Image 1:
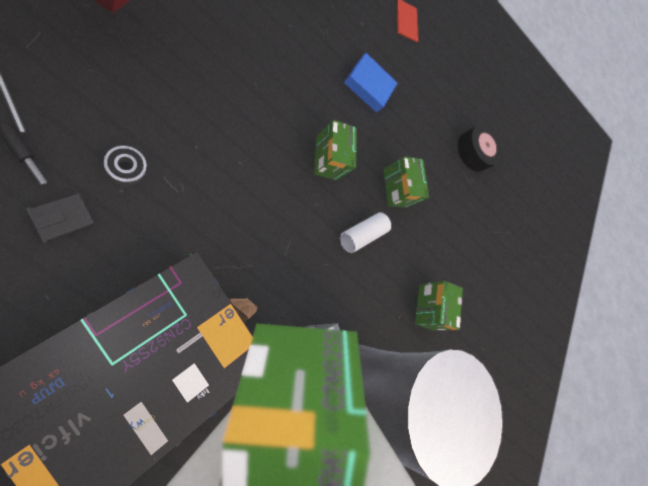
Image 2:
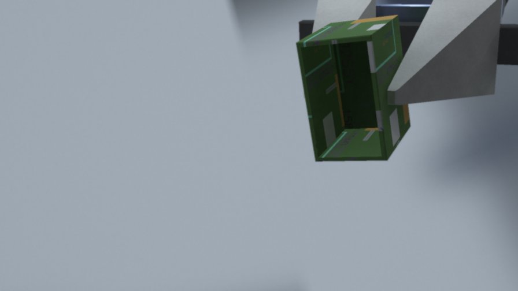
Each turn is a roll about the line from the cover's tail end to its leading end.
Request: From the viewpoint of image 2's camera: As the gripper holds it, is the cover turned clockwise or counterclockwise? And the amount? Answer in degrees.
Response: Counterclockwise, 7.7°

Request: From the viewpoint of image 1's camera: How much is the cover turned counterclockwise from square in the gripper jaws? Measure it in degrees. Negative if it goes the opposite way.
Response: -7.7

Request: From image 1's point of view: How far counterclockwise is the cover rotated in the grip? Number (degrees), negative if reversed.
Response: -7.7

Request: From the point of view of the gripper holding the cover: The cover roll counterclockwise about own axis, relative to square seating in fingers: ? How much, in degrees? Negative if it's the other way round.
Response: -7.7
